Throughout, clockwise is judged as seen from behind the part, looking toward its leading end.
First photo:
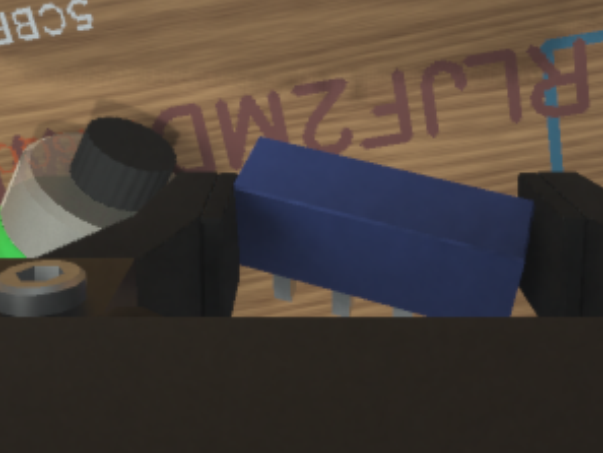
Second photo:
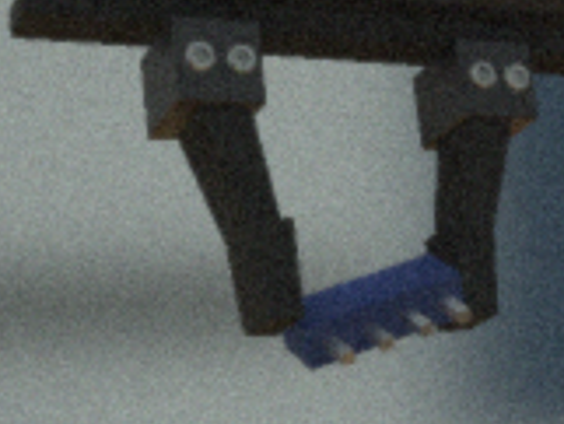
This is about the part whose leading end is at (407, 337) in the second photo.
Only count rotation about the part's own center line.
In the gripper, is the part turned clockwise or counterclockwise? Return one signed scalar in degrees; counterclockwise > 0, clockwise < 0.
-19
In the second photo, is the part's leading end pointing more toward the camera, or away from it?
Toward
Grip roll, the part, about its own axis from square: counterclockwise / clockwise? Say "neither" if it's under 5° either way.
Clockwise
